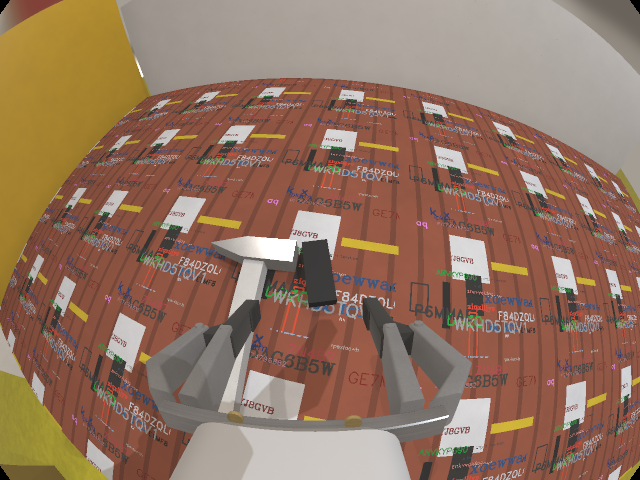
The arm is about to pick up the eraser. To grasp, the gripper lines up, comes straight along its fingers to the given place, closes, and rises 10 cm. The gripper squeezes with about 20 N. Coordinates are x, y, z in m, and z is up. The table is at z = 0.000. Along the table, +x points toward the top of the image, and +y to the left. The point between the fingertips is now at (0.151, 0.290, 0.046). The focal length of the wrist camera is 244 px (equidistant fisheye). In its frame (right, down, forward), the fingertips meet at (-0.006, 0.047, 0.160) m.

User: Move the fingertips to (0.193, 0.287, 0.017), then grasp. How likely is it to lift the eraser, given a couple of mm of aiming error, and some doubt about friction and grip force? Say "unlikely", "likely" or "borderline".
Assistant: borderline
